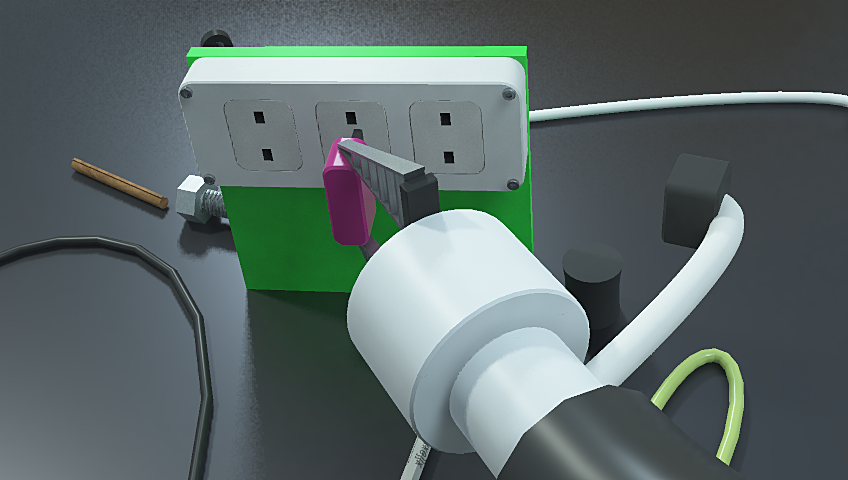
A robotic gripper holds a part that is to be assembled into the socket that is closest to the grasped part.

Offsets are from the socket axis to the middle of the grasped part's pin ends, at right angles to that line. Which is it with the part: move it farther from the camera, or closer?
Move it closer to the camera, 4.0 mm.
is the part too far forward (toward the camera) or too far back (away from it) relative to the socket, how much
too far back, 4.0 mm
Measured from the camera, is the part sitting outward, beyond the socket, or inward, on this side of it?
Outward
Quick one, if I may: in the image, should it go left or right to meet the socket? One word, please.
left
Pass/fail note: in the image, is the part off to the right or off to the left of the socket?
Off to the right
